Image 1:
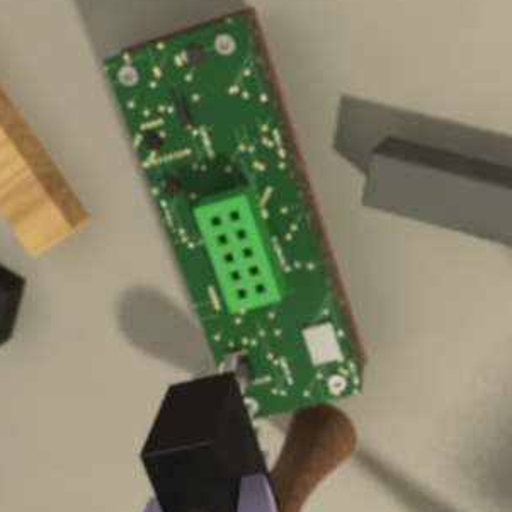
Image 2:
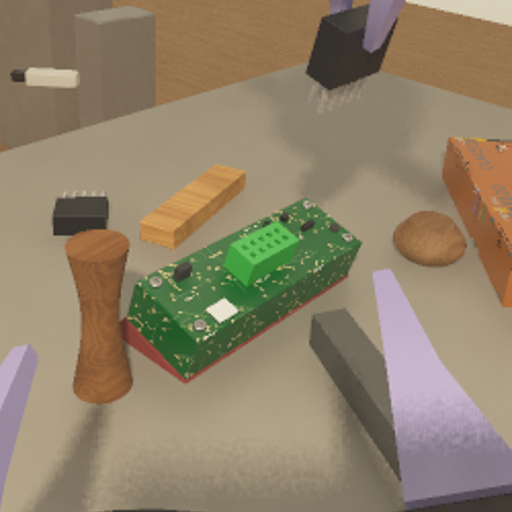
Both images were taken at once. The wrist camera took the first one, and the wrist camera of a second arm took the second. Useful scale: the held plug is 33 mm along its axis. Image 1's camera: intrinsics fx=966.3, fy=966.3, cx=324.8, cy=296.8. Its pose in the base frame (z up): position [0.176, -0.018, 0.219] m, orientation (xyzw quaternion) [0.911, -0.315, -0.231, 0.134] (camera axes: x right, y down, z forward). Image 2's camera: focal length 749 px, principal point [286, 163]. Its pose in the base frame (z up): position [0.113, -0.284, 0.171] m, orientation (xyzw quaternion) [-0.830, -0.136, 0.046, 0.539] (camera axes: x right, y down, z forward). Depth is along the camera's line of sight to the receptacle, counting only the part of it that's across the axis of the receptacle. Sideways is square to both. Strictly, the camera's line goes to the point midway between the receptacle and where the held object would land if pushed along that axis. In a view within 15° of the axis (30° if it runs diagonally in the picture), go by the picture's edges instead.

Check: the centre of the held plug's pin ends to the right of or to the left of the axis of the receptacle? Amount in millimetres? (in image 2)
right, 5.2 mm

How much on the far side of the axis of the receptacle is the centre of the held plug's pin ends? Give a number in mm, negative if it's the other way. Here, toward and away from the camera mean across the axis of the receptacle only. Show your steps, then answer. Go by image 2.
Image 2: tip at [333, 100], receptacle at [265, 242]
Image 1: tip at [235, 409], receptacle at [237, 255]
Let g be the gap along the axis, d the offset away from image 2's camera, and s the offset to the right in image 2
s ≈ 5.2 mm
In image 2 it looks 54.2 mm out along the axis: 0.77 g + 0.64 d - 0.01 s = 54.2
In image 1 it looks 12.7 mm across the axis (right is positive): -0.97 d + 0.26 s = 12.7
Solving: g = 80.2 mm, d = -11.7 mm
Final answer: -11.7

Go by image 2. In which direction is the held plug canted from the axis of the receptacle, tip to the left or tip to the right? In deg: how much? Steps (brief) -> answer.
Tip at [333, 100]
30 mm back along its center line: [358, 25]
If it were straight, that would be at [363, 24]
The difference has a component of 4.0 px to the left
At about 3.07 px/mm, that's 4.0 / 3.07 = 1.3 mm
Its tail end leans asin(1.3 / 30) = 2° that way, so its tip points to the right
Final answer: right, 2°

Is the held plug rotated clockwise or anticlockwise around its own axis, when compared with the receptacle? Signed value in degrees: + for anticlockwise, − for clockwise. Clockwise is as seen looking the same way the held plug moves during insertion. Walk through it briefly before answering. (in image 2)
Across its tip, its midline runs from [327, 95] to [340, 105]
Matched to the receptacle, that would run from [326, 95] to [340, 105]
So it's rolled about 2° clockwise
Final answer: -2

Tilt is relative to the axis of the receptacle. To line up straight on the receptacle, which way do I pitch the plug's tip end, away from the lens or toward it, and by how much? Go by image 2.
Toward the lens, 3°

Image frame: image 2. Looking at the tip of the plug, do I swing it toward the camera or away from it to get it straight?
Toward
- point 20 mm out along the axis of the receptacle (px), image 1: [224, 279]
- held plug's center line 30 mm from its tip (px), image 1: [207, 510]
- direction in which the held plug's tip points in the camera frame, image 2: [-0.23, 0.76, 0.61]
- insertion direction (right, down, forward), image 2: [-0.28, 0.78, 0.56]
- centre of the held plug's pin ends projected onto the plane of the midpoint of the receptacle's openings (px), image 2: [271, 263]
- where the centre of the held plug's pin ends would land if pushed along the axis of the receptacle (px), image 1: [285, 272]
